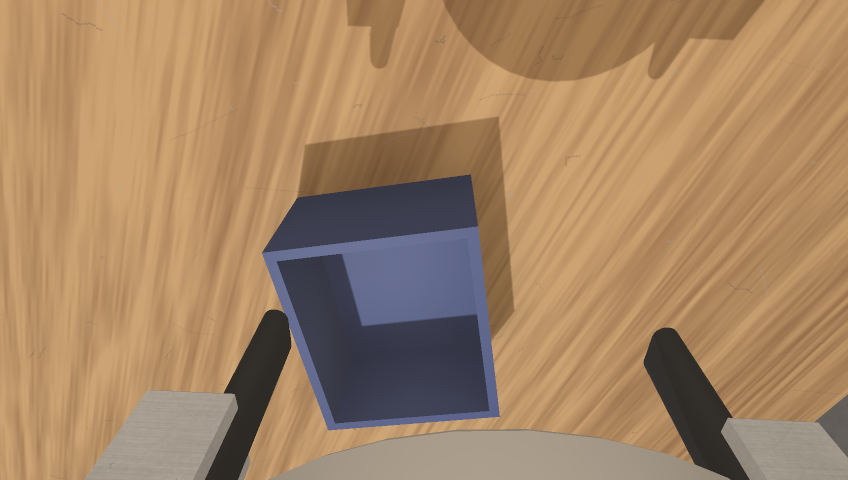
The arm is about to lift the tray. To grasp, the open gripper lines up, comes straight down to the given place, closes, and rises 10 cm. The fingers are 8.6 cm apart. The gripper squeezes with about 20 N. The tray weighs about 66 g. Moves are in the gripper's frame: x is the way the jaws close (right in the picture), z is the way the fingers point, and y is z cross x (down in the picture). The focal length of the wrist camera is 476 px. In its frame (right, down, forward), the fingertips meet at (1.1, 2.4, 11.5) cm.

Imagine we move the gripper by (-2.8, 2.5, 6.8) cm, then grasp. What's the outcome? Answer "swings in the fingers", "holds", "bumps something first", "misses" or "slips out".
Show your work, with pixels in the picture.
Open fingertips: (274, 262) and (491, 272)
Their height above the table: 2.6 cm
Way in: clear.
The fingers overlap it by 2.0 cm from their tips.
Width at the pads: 7.6 cm
Once gripped, the pads press on it about 10° from head-on.
Weight: about 66 g
Center of mass: (398, 299), 2.1 cm horizontally from the middle of where it's gripped
The pads can hold that.
Answer: holds

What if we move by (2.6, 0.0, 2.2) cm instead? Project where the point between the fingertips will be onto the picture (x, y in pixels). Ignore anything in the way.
(556, 289)

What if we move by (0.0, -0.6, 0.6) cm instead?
(468, 304)

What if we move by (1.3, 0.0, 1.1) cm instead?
(514, 312)

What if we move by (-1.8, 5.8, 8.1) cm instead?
(408, 313)
